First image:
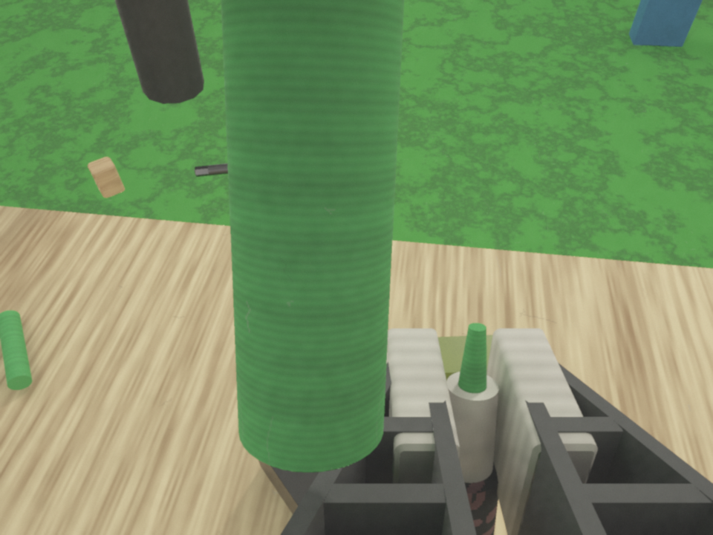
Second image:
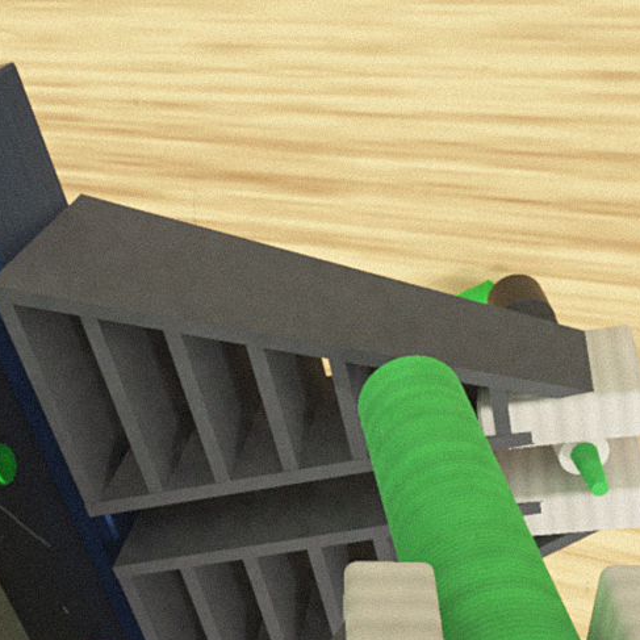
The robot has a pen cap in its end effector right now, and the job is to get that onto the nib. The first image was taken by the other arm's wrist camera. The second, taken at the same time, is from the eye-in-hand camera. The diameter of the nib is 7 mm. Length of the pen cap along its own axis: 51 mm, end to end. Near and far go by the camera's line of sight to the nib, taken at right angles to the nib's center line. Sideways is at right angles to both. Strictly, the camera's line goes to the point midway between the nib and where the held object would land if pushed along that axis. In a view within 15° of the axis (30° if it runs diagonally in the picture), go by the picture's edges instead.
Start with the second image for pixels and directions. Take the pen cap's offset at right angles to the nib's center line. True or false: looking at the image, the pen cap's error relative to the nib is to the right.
False

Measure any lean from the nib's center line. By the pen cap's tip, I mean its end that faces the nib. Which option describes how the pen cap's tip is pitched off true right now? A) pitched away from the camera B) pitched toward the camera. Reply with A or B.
B

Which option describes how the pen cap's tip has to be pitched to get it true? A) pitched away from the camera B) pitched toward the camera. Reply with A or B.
A

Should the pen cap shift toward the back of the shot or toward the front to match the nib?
Toward the back

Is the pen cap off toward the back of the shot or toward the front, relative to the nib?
Toward the front

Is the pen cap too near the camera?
Yes

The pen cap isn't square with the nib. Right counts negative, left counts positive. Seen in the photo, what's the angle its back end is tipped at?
-5°

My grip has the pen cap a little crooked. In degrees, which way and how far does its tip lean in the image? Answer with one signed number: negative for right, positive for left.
5°
